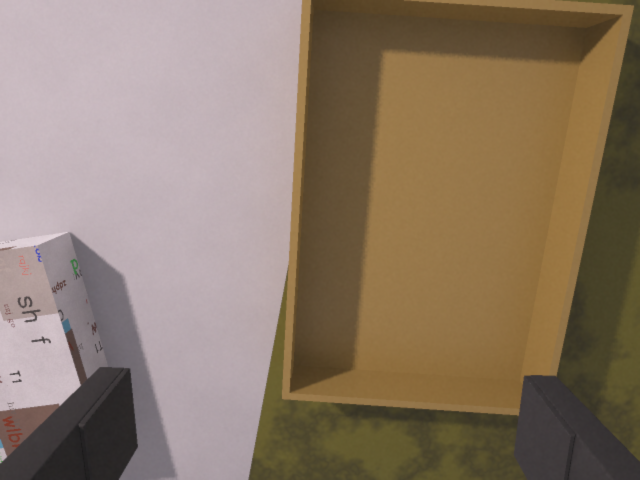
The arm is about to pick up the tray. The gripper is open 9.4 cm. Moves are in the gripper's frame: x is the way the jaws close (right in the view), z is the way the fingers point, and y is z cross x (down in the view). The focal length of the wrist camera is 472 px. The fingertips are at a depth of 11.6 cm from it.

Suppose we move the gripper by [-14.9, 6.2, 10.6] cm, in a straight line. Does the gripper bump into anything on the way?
No
